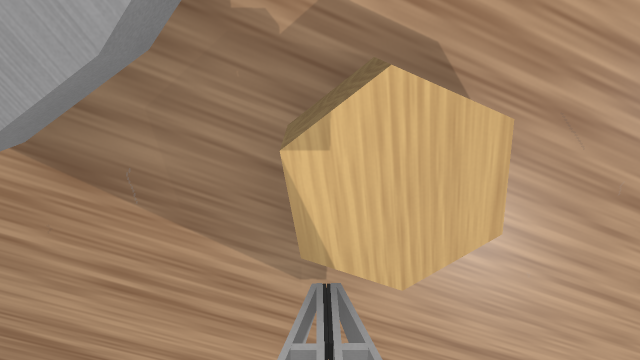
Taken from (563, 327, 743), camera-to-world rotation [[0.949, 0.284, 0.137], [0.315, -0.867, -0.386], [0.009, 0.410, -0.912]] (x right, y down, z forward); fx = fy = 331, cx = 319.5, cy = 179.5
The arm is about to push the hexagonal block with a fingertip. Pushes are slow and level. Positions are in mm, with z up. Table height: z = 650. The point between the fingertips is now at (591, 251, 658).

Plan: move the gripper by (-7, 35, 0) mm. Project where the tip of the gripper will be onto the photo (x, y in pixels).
(341, 199)

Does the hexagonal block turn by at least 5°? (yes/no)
yes

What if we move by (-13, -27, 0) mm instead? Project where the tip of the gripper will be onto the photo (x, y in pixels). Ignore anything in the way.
(267, 341)

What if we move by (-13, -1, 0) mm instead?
(287, 288)

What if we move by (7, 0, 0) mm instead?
(345, 299)

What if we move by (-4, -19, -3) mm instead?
(299, 323)
